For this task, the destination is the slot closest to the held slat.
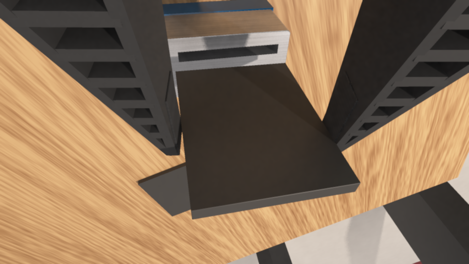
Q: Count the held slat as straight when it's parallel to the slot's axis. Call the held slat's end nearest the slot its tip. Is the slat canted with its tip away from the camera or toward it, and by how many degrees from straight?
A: Tip toward the camera, 1.7°
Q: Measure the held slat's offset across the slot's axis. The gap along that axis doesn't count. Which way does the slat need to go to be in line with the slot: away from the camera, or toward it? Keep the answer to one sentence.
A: It needs to go away from the camera.
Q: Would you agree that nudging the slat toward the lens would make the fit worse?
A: Yes
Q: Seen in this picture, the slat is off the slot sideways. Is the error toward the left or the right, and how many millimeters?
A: Toward the left, 2.6 mm
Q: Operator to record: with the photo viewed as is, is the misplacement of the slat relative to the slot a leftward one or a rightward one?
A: Leftward
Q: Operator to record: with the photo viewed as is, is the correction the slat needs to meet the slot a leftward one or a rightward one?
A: Rightward
